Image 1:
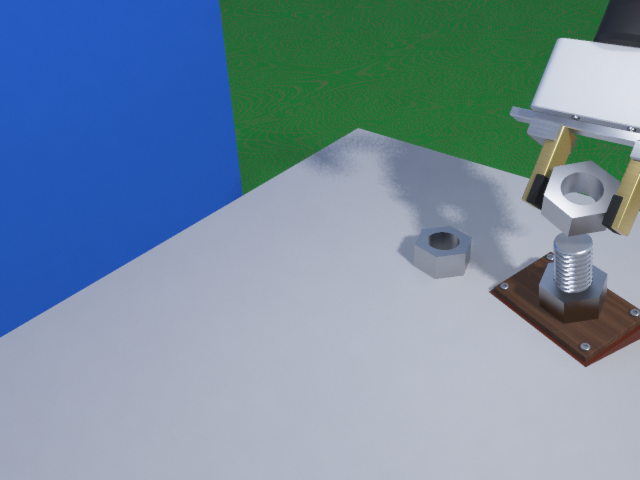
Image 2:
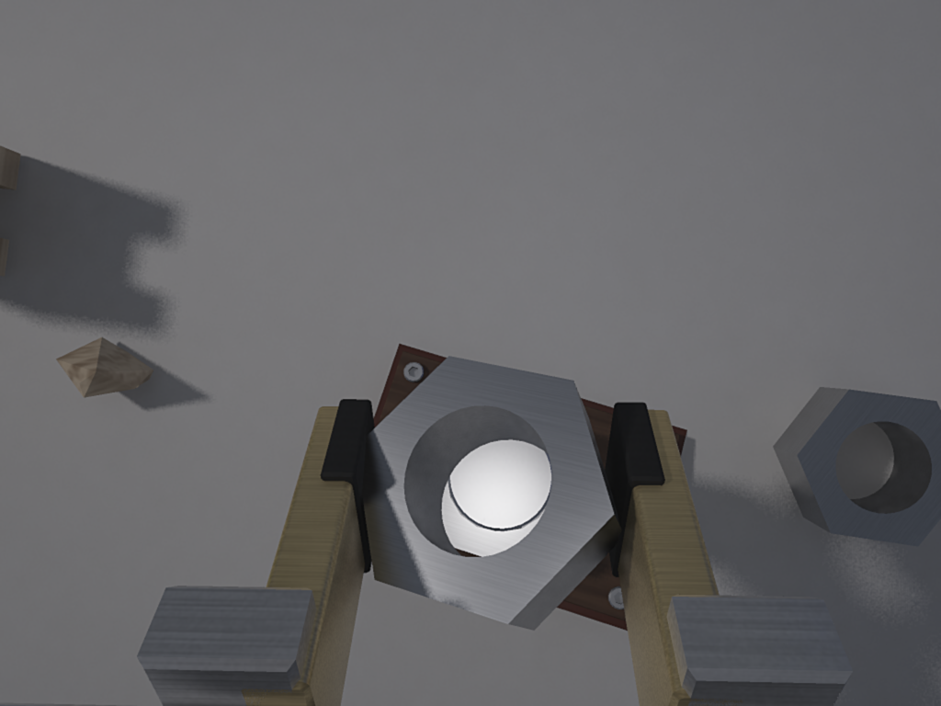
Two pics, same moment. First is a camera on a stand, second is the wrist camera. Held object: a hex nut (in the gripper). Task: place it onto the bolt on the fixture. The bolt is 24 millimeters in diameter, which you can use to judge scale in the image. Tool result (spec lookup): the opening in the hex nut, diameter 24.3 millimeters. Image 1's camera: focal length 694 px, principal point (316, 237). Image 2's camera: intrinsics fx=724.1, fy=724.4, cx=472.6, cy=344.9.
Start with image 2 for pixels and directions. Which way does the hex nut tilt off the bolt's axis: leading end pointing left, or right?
Right

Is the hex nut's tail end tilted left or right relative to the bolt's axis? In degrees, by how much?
14° left

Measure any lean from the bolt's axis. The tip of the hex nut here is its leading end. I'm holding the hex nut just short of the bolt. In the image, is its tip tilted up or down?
Down

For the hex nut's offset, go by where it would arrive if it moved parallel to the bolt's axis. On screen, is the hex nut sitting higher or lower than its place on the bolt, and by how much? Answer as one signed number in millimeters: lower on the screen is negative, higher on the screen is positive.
-6.1 mm

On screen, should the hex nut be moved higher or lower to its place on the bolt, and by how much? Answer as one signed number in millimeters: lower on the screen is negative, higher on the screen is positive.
+6.1 mm

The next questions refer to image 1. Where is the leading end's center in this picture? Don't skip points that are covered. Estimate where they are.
(577, 208)

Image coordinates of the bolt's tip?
(573, 241)

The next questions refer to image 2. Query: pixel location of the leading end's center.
(504, 504)

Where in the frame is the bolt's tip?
(500, 476)

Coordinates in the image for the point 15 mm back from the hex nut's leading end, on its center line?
(484, 485)

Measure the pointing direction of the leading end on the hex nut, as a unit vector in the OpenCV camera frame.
[0.26, 0.39, 0.88]

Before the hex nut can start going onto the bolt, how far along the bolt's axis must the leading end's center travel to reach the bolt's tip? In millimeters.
22.3 mm

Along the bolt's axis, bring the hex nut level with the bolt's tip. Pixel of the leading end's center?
(503, 505)

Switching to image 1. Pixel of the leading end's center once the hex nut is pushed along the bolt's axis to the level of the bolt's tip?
(576, 235)
